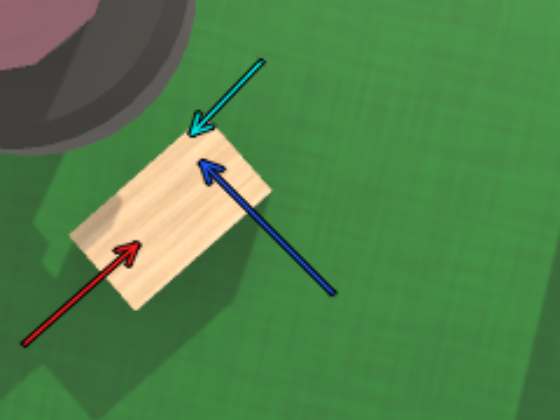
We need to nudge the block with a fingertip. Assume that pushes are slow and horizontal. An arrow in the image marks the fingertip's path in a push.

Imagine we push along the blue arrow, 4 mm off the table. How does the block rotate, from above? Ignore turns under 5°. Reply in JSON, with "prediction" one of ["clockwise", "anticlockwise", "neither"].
{"prediction": "anticlockwise"}
